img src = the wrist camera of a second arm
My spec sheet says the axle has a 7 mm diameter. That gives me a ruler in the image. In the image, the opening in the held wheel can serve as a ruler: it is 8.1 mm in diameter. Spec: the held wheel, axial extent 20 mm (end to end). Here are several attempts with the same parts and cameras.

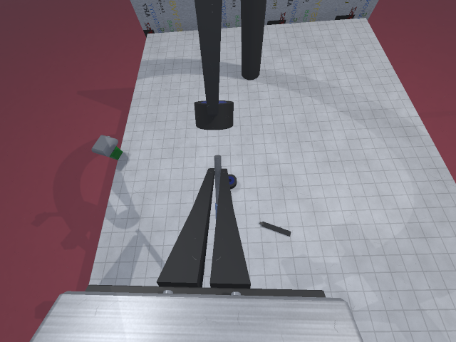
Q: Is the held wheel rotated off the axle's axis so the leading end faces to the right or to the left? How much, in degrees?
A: 0 deg
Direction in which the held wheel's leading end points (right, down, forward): [0.00, 0.90, 0.44]

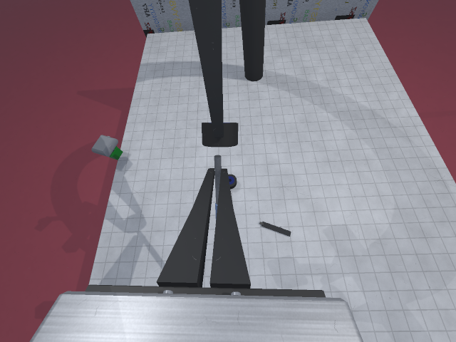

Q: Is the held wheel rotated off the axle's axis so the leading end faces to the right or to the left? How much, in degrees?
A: 1 deg left
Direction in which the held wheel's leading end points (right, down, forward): [0.00, 0.96, 0.27]

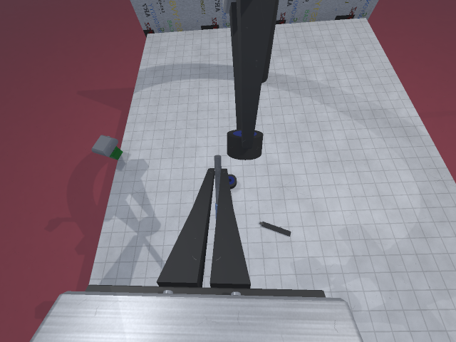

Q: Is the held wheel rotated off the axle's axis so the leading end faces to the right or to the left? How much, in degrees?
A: 0 deg
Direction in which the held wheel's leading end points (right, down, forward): [0.00, 0.90, 0.44]

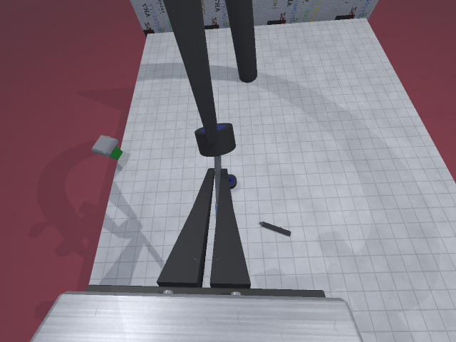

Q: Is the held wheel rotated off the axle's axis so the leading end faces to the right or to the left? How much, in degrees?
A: 10 deg right
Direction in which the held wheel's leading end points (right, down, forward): [0.17, 0.89, 0.43]

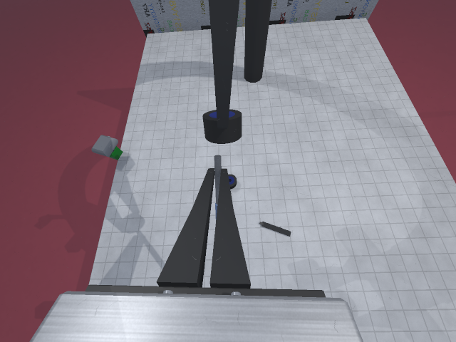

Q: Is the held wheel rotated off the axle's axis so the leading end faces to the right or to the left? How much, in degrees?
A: 3 deg right
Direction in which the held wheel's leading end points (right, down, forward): [0.05, 0.84, 0.55]

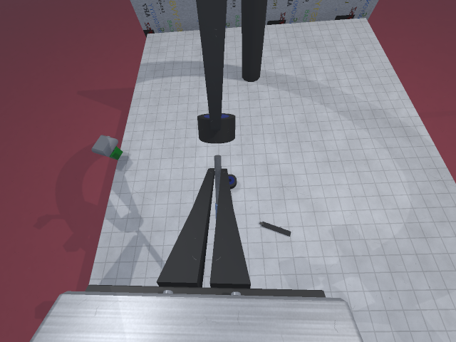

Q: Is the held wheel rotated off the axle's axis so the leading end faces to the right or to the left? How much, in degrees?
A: 0 deg
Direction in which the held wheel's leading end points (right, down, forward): [0.00, 0.90, 0.44]

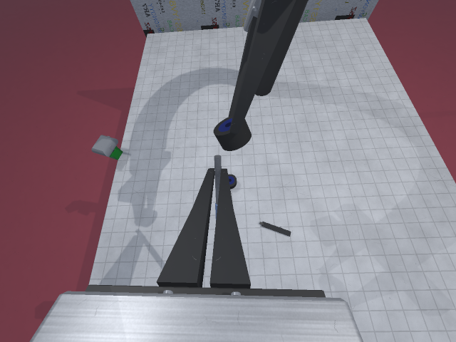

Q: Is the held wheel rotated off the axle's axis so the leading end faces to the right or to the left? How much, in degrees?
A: 25 deg right
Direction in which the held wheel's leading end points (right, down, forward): [0.42, 0.68, 0.60]

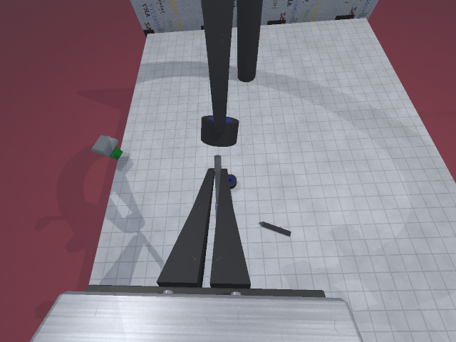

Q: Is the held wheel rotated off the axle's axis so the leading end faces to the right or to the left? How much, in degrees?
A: 6 deg left
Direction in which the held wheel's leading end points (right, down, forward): [-0.10, 0.89, 0.45]
